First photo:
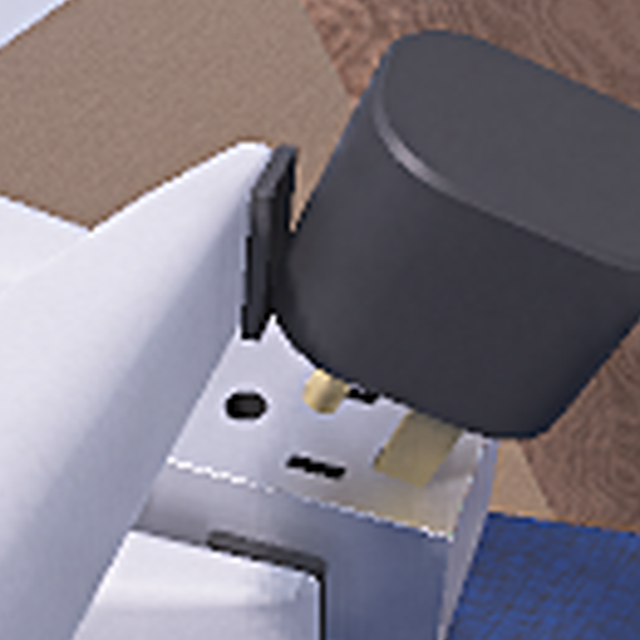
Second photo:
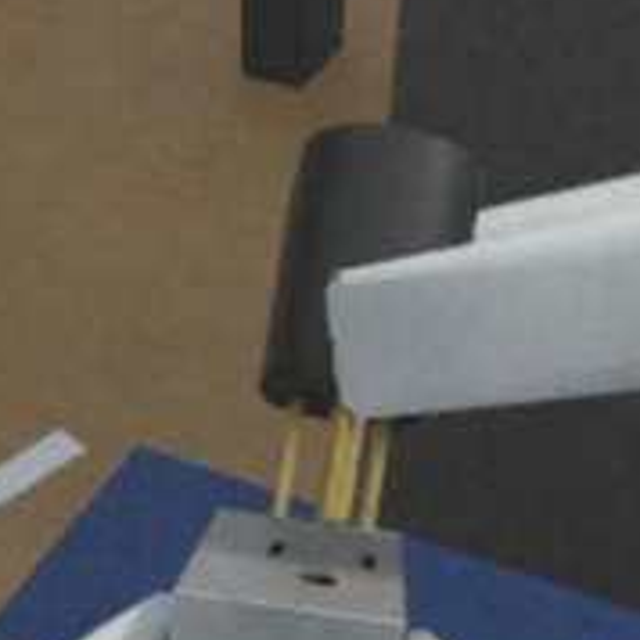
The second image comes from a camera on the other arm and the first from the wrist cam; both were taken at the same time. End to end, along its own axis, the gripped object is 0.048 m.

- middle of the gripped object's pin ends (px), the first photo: [366, 417]
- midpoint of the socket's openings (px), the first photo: [292, 418]
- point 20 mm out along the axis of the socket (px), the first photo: [296, 293]
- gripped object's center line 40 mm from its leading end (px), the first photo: [511, 194]
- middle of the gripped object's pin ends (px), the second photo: [325, 525]
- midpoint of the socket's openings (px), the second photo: [320, 566]
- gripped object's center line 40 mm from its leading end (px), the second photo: [374, 236]
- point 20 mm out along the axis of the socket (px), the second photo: [342, 415]
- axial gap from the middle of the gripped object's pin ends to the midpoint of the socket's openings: 3.2 mm
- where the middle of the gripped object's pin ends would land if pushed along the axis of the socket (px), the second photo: [322, 547]
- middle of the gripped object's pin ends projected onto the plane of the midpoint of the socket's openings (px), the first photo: [364, 436]
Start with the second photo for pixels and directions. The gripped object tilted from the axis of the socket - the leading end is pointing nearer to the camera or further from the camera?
nearer
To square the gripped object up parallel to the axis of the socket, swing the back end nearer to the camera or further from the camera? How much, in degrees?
nearer, 20°
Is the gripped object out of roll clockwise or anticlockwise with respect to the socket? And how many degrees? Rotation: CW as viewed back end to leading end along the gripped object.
anticlockwise, 8°
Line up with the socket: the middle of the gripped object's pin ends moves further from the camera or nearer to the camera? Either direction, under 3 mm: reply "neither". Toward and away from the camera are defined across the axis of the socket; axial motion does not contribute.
nearer
